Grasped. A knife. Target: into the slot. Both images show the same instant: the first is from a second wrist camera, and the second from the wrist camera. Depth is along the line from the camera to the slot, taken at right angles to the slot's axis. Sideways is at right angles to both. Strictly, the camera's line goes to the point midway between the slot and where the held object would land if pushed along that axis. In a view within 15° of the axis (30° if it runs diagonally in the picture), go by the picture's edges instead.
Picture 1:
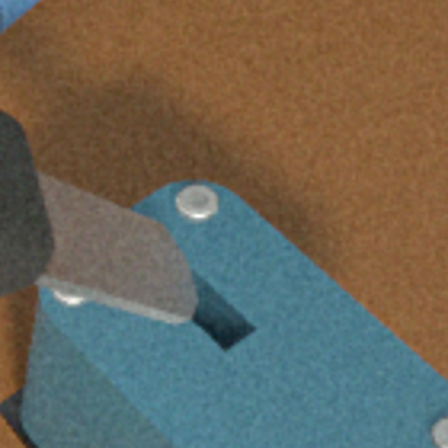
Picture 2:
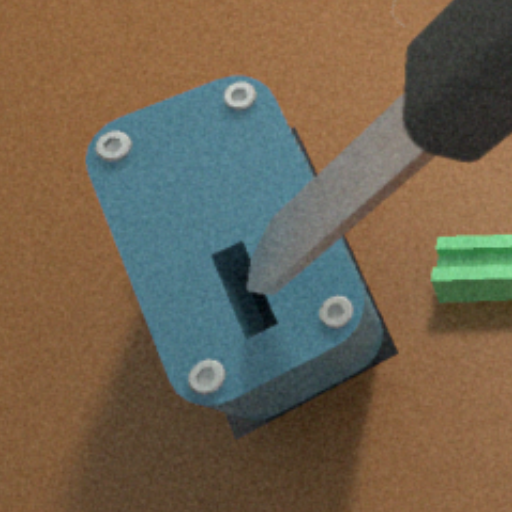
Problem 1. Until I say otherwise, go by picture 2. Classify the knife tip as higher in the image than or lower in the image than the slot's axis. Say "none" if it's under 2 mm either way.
none
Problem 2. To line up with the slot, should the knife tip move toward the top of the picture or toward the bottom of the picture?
Down
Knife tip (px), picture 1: [189, 281]
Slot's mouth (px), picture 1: [196, 298]
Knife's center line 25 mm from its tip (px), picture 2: [317, 215]
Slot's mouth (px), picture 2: [244, 289]
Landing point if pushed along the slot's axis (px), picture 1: [180, 308]
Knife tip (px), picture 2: [252, 274]
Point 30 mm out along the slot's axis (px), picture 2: [206, 256]
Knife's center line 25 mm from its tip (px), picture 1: [122, 257]
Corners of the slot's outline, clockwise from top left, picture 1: [138, 268], [169, 247], [257, 329], [225, 351]
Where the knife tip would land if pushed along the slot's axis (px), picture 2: [260, 282]
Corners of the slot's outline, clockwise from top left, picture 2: [210, 255], [242, 240], [278, 323], [245, 339]
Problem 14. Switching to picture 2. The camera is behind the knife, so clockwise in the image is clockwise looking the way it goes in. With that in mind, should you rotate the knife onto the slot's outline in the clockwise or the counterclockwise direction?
Rotate it in the counterclockwise direction.
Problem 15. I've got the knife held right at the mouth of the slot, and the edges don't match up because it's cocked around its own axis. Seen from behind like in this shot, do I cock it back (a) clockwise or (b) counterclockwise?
b
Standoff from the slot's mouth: 8.1 mm
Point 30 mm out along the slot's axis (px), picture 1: [236, 186]
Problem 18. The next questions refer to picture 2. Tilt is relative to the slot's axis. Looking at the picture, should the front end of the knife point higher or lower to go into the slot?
higher
